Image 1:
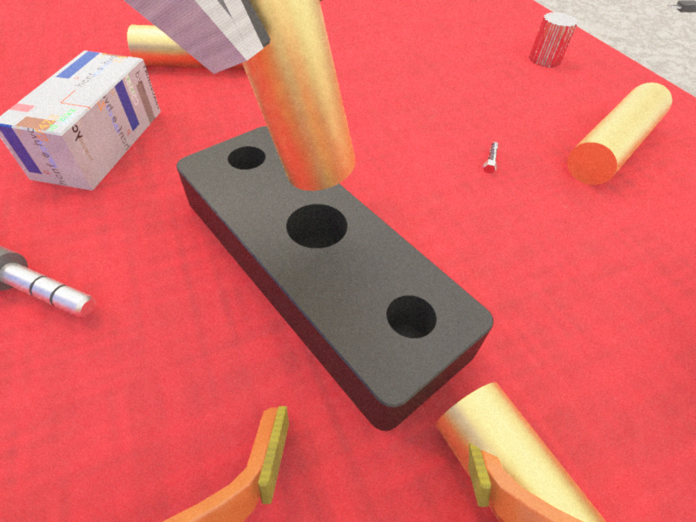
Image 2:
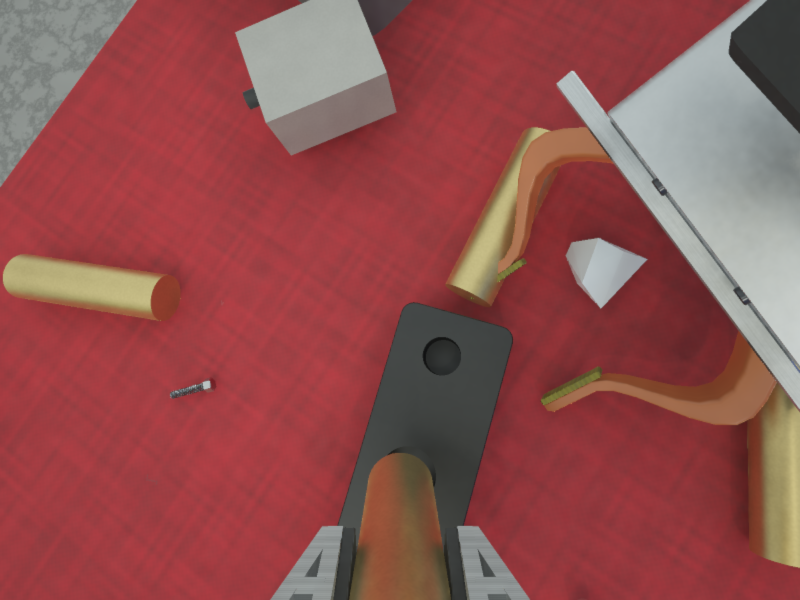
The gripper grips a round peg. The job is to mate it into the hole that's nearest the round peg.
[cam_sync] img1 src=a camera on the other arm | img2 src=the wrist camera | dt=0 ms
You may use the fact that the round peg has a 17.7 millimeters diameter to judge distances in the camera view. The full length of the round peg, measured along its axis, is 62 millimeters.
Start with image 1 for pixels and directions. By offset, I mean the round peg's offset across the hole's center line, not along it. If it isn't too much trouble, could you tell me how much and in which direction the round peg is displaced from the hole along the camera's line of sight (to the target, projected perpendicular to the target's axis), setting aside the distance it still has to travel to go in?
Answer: 2 mm toward the camera

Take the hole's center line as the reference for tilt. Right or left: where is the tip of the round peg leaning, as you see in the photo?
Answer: right

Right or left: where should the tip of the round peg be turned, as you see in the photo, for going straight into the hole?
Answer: left

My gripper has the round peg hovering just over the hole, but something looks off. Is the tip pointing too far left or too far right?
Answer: Too far right.

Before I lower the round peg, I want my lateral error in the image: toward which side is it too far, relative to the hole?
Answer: The right.

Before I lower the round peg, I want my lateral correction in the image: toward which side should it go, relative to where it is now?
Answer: The left.

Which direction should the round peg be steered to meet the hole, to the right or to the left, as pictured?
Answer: It should be steered to the left.
